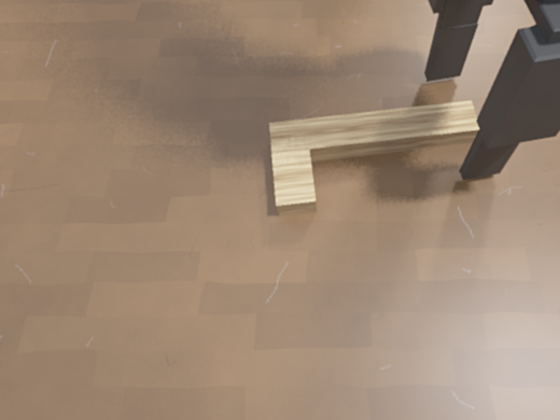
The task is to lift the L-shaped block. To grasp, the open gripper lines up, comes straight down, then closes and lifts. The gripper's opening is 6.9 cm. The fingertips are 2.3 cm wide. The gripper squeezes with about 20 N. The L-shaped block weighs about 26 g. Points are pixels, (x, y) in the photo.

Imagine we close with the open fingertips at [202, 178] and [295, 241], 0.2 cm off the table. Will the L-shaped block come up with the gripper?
No
